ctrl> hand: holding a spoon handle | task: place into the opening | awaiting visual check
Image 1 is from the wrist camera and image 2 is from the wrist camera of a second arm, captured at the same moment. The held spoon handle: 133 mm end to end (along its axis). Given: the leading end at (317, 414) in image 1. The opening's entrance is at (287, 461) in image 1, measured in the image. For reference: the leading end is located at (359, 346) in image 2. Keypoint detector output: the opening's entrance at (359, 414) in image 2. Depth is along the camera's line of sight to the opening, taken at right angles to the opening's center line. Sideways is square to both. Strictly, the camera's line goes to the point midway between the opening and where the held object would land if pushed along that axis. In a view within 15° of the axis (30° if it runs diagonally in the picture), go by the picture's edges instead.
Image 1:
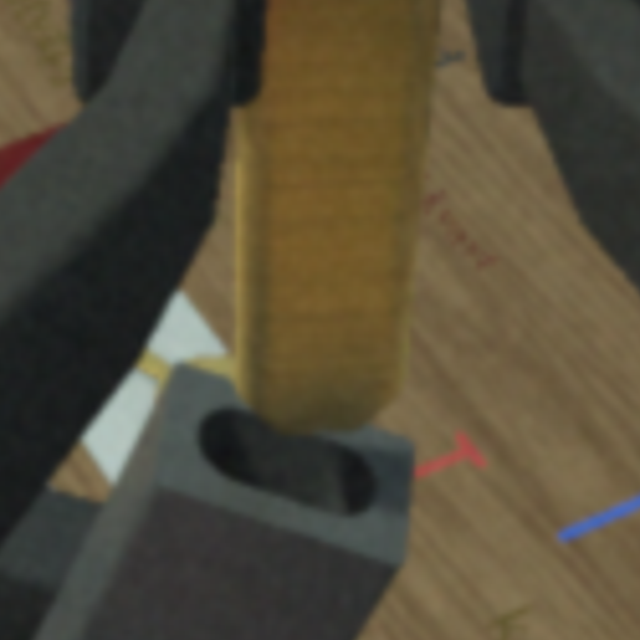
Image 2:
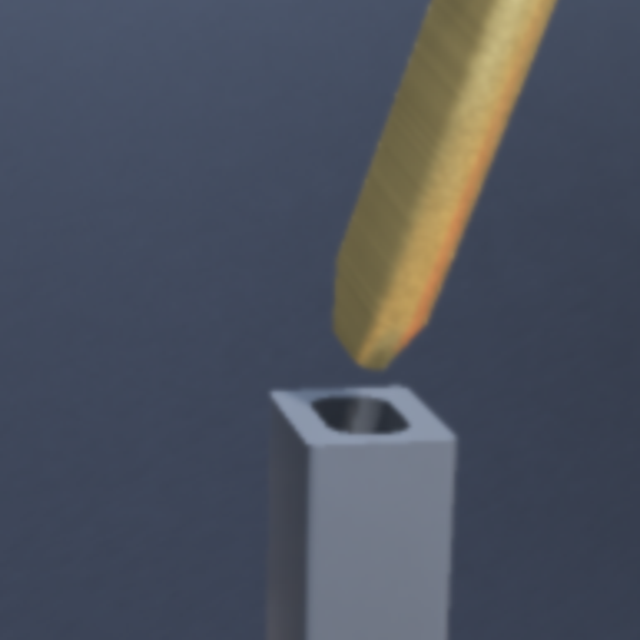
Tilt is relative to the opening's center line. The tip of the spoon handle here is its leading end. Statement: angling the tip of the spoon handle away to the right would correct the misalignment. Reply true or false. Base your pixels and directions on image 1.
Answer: false
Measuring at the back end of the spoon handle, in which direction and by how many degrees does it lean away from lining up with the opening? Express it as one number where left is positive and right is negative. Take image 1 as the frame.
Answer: +12°
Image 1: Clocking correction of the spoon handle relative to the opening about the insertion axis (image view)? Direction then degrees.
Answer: CW 13 deg
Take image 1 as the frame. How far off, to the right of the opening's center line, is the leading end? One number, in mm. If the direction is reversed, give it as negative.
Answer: 0
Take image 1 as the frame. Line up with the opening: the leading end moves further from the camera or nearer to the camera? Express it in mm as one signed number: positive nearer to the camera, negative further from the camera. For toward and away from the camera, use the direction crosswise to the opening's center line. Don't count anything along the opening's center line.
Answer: 0
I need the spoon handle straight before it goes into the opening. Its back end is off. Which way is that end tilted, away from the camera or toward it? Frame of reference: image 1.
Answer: Toward the camera.
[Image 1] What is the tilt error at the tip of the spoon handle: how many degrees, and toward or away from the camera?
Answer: 19° away from the camera
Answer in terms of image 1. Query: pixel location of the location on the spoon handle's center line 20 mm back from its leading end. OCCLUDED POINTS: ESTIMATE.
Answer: (328, 218)
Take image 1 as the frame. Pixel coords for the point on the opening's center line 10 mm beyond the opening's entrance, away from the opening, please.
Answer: (352, 344)
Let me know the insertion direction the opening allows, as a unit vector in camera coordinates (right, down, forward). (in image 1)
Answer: [-0.28, 0.74, 0.62]
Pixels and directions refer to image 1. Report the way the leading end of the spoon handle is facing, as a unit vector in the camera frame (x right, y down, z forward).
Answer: [0.06, 0.63, 0.78]
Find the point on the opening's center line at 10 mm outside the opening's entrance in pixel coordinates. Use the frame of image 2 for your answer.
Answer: (364, 249)
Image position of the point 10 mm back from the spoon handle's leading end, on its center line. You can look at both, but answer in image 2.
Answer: (417, 196)
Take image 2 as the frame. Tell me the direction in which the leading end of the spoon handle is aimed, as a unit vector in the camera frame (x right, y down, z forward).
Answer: [-0.26, 0.77, 0.59]
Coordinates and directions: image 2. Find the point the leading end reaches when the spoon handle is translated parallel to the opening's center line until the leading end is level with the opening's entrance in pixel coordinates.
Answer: (357, 413)
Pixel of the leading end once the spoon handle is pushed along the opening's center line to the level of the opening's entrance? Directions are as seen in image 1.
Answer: (291, 461)
